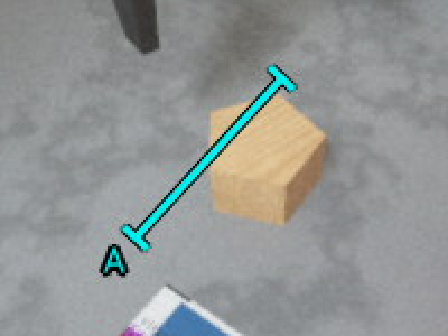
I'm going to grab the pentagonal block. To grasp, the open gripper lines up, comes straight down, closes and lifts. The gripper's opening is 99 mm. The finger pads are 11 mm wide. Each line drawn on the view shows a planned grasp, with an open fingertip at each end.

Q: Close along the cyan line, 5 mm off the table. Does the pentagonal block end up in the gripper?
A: No.
